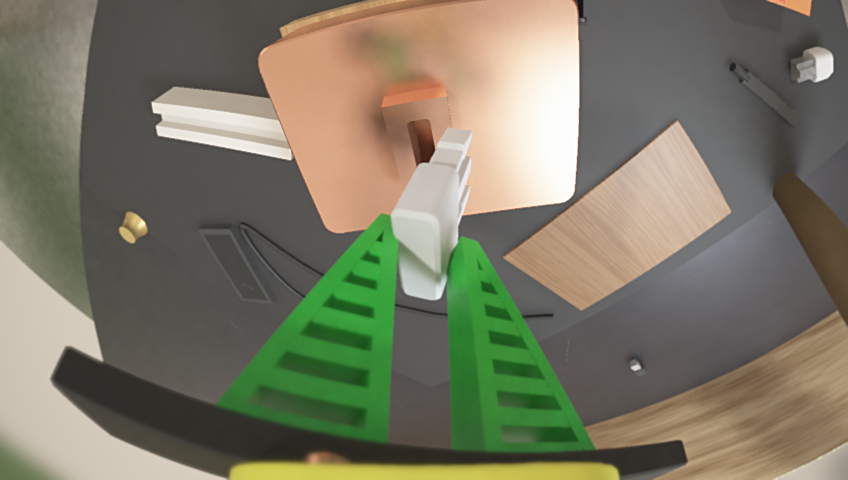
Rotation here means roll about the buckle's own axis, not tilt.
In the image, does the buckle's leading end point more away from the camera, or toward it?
Away
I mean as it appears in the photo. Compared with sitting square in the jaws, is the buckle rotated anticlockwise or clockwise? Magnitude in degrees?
Anticlockwise, 25°
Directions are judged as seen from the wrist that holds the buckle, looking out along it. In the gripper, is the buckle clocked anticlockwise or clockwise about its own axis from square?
Anticlockwise
